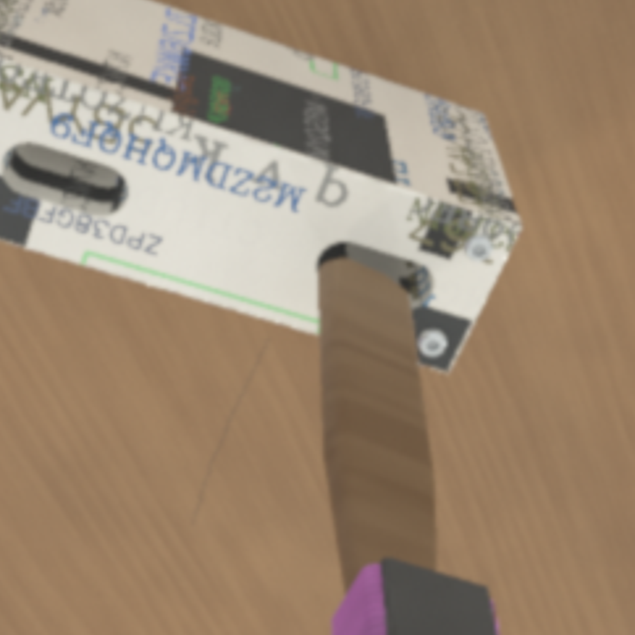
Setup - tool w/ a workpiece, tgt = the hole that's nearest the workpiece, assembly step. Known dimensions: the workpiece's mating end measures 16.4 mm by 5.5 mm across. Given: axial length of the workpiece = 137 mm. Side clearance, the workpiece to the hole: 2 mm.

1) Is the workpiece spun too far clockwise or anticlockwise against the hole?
clockwise
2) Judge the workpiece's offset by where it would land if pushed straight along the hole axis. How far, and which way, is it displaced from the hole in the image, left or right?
2 mm left
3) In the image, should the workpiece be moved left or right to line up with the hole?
Right
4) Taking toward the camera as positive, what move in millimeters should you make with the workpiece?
-1 mm
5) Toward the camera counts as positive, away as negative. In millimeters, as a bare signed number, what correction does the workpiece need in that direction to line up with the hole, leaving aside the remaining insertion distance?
-1
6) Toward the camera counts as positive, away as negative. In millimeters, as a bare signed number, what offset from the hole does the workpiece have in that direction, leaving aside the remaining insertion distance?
1
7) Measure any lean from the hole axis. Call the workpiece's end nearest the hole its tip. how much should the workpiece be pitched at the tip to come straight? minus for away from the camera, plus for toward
-3°
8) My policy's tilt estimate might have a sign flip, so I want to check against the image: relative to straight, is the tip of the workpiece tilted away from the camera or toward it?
The tip is tilted toward the camera.
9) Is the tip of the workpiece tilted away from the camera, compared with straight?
No
